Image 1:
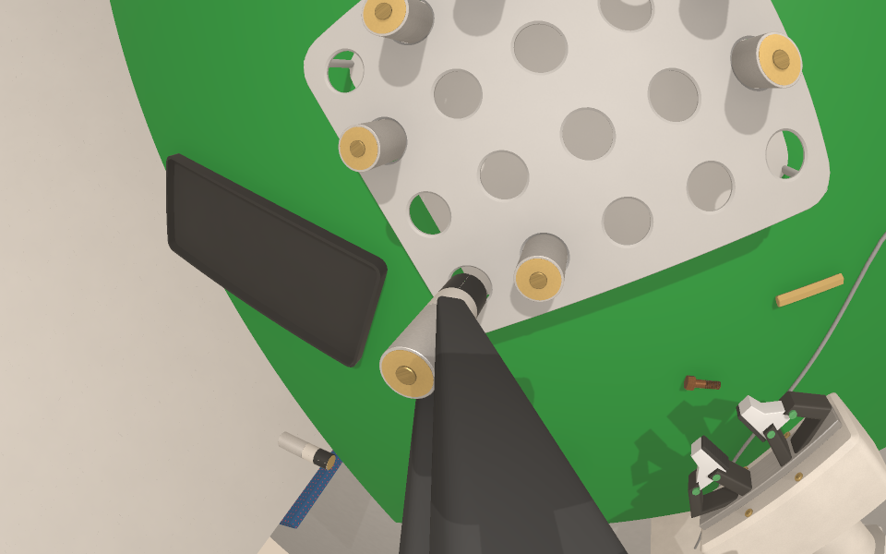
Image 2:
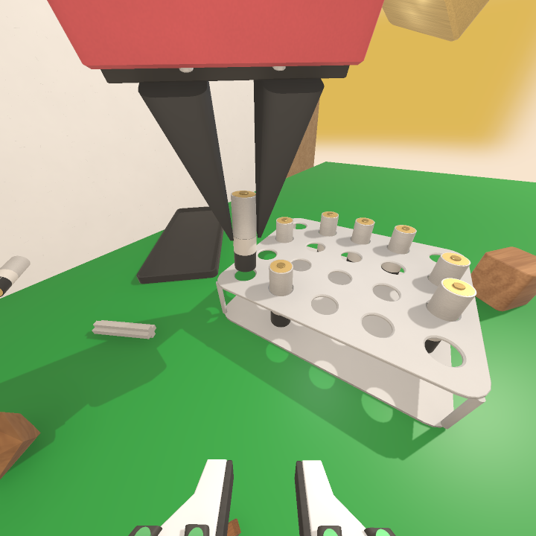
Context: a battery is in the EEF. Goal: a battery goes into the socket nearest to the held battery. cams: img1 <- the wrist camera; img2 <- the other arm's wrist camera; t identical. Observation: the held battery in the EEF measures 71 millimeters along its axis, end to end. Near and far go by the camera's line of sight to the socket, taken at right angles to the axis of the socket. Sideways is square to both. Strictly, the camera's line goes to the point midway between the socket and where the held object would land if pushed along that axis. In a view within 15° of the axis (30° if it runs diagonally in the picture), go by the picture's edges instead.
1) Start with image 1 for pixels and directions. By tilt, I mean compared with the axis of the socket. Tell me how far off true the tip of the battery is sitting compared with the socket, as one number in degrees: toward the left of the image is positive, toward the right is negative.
-2°
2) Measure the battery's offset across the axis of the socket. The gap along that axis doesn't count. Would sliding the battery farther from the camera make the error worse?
No
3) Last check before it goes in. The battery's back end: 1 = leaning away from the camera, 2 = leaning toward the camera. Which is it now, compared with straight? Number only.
2
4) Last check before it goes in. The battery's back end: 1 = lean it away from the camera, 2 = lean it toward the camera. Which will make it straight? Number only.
1
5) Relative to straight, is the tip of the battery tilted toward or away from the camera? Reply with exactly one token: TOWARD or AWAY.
AWAY
